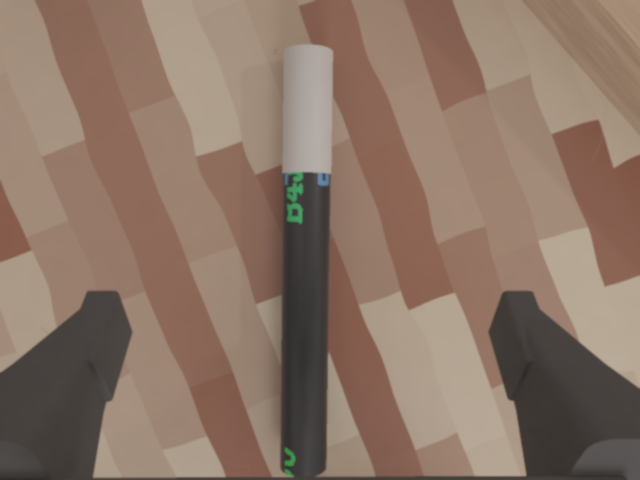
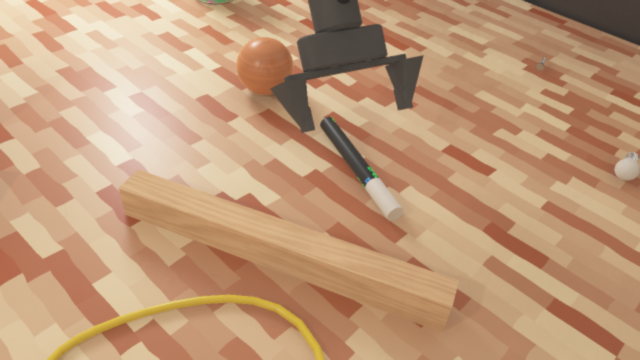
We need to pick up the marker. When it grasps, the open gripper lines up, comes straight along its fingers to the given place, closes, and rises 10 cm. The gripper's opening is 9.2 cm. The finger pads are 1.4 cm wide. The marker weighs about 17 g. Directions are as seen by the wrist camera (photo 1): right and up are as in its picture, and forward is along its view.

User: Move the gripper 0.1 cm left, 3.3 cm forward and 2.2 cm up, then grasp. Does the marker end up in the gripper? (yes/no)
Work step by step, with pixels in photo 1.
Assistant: Open fingertips: (161, 225) and (457, 226)
Their height above the table: 2.2 cm
Way in: clear.
Between the pads: nothing. They close 0.1 cm short of it.
Answer: no
